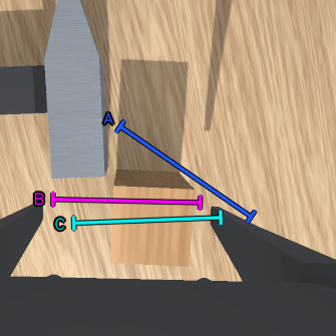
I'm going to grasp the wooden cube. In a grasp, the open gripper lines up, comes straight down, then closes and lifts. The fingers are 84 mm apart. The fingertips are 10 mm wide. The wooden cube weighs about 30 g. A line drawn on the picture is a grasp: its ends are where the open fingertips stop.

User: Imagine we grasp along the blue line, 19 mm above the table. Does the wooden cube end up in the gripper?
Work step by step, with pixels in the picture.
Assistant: Open fingertips: [120, 126] and [251, 216]
Way in: clear.
The fingers overlap it by 18 mm from their tips.
They meet a corner or a slope.
That's too steep for friction to hold.
Answer: No
